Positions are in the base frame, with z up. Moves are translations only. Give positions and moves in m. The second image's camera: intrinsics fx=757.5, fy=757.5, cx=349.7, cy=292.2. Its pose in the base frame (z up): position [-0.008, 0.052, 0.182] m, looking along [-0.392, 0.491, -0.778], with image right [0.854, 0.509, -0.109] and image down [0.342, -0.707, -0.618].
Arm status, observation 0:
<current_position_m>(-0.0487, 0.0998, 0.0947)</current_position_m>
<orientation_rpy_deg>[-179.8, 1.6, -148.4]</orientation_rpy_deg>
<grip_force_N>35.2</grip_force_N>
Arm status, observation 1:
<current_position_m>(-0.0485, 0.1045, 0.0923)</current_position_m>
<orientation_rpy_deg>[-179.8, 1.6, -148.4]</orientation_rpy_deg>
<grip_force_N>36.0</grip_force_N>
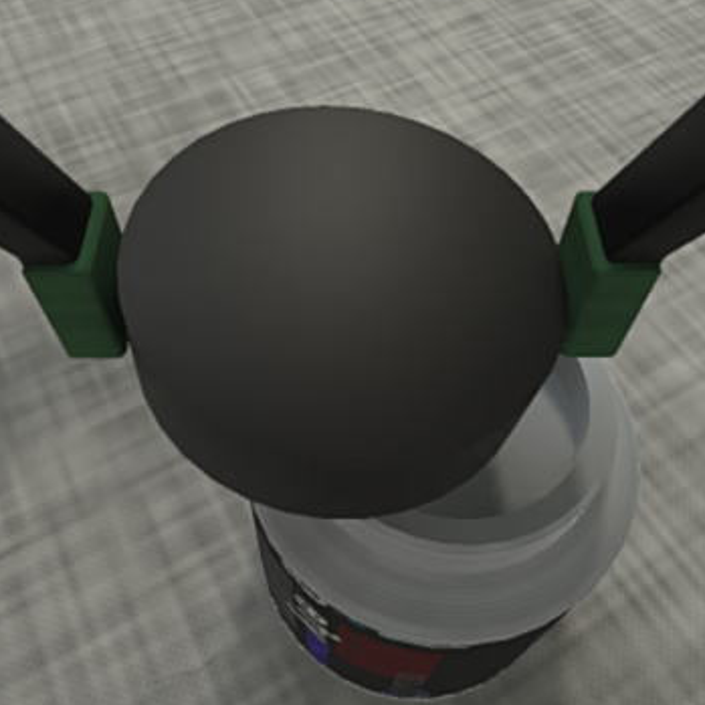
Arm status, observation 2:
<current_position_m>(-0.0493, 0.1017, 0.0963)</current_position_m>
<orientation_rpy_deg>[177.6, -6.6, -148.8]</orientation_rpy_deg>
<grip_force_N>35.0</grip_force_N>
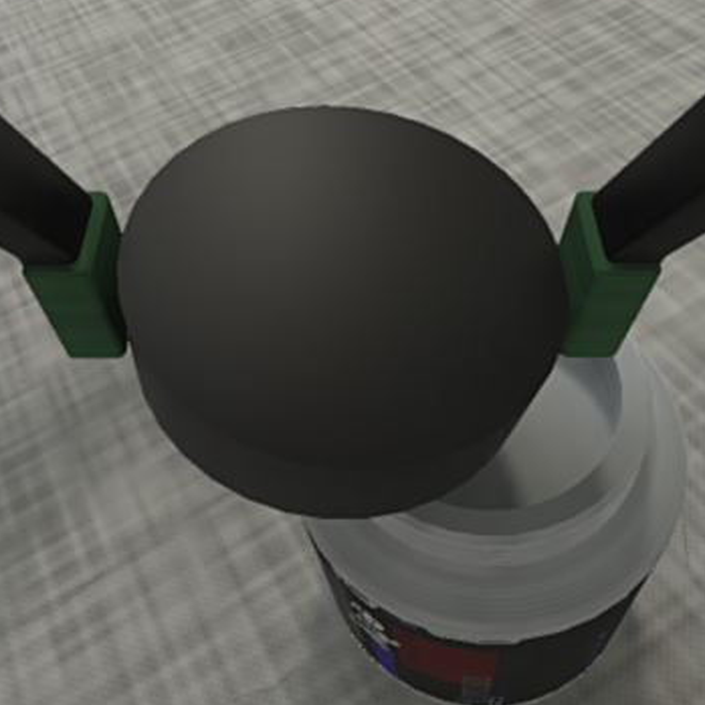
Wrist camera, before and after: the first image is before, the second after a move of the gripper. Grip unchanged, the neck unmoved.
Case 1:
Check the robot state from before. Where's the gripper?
(-0.0493, 0.1017, 0.0963)
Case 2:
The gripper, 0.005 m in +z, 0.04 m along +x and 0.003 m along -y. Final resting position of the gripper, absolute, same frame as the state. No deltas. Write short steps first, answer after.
Now at (-0.0493, 0.1017, 0.0963)
Move by (0.0400, -0.0030, 0.0050)
x: -0.0493 + 0.0400 = -0.0093
y: 0.1017 - 0.0030 = 0.0987
z: 0.0963 + 0.0050 = 0.1013
Final answer: (-0.0093, 0.0987, 0.1013)
